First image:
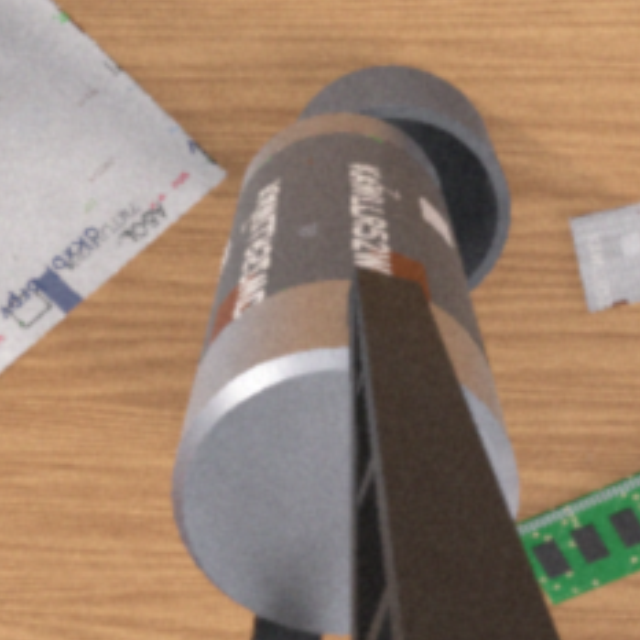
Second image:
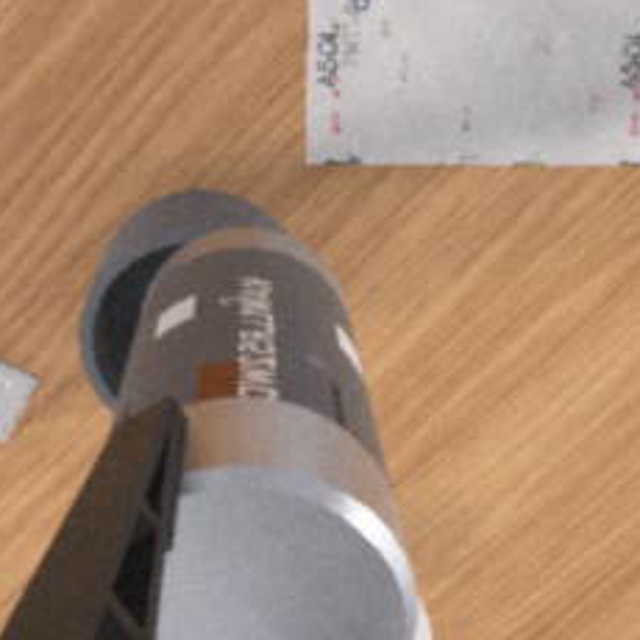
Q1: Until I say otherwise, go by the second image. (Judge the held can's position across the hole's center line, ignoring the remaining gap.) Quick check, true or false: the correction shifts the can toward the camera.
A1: False
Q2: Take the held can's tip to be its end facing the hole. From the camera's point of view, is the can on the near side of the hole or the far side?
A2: The near side.
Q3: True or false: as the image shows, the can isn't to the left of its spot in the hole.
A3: True
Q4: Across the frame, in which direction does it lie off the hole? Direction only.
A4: right
